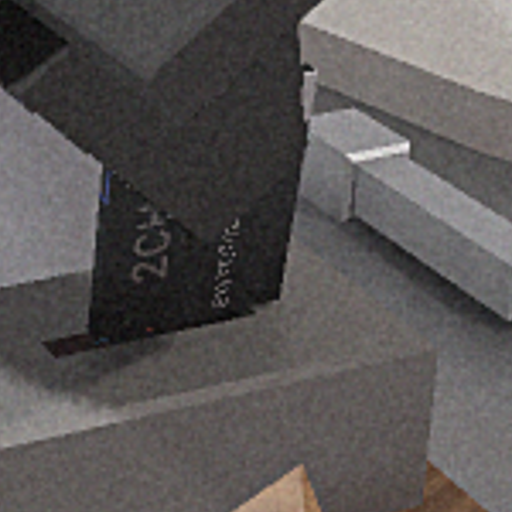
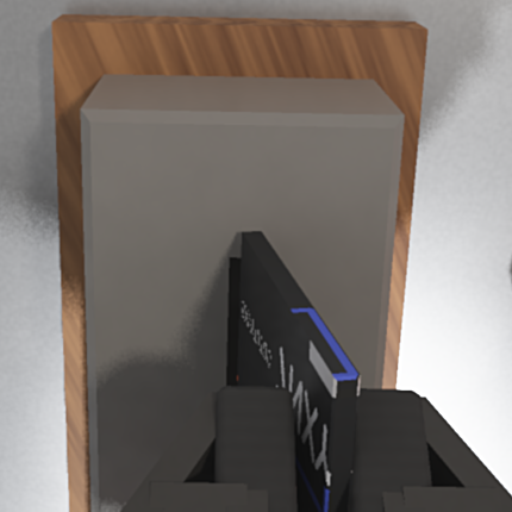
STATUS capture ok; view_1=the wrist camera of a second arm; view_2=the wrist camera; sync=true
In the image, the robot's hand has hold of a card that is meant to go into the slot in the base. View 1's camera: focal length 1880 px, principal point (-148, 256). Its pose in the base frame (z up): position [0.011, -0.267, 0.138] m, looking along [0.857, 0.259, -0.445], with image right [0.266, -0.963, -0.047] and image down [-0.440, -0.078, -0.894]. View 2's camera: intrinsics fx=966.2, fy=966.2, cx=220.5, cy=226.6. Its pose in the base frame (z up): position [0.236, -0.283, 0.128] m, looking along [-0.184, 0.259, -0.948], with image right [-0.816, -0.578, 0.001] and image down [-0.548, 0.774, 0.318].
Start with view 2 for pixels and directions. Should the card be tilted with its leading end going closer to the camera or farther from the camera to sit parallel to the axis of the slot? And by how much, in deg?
farther, 2°
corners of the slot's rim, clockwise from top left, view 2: (229, 257), (267, 258), (259, 468), (224, 468)
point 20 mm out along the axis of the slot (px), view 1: (153, 171)
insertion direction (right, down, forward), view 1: [0.05, 0.89, 0.44]

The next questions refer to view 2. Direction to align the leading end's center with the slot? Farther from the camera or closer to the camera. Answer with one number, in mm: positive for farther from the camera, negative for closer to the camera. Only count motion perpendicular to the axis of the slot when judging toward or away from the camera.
4.3

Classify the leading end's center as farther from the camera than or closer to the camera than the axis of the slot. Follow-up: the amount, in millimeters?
closer, 4.3 mm

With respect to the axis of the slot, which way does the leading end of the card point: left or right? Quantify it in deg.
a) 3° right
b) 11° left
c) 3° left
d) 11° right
b

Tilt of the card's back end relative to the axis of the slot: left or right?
right
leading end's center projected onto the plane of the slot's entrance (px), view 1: (184, 321)
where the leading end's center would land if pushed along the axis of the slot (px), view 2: (247, 331)
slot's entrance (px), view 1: (149, 328)
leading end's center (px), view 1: (184, 317)
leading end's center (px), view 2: (247, 333)
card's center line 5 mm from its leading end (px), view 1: (188, 283)
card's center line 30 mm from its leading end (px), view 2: (330, 497)
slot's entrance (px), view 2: (244, 367)
